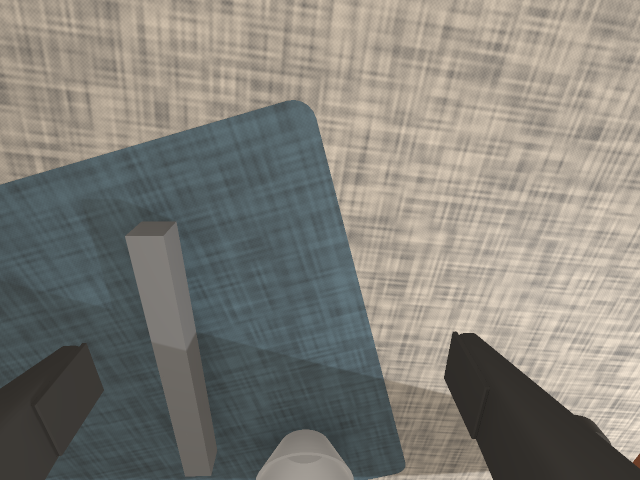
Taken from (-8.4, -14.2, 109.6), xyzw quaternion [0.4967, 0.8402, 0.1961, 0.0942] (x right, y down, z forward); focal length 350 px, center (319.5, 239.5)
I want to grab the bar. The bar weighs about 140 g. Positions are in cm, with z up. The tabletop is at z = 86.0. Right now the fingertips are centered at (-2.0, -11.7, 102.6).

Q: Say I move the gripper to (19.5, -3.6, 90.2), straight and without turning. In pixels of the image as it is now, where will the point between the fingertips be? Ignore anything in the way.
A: (260, 457)

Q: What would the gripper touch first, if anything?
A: Nothing

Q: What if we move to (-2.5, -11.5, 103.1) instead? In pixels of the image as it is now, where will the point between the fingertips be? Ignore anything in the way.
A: (286, 364)

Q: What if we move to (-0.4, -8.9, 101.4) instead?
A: (331, 398)

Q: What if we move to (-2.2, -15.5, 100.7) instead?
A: (159, 260)

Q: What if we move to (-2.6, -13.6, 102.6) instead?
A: (213, 317)
